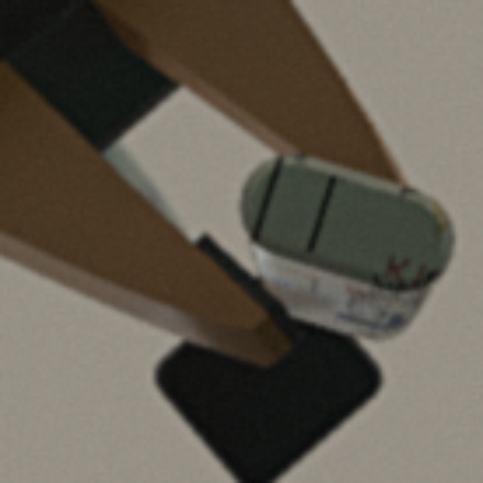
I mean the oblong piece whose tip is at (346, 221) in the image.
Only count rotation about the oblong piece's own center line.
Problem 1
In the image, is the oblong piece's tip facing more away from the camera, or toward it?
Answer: toward

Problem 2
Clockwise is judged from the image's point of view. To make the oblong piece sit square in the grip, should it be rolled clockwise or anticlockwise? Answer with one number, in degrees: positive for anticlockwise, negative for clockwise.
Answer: -32

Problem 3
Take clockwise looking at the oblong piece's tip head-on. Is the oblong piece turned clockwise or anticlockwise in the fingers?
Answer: anticlockwise

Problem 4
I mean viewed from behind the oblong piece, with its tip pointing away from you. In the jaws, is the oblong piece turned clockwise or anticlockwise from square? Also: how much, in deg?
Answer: 32 degrees clockwise
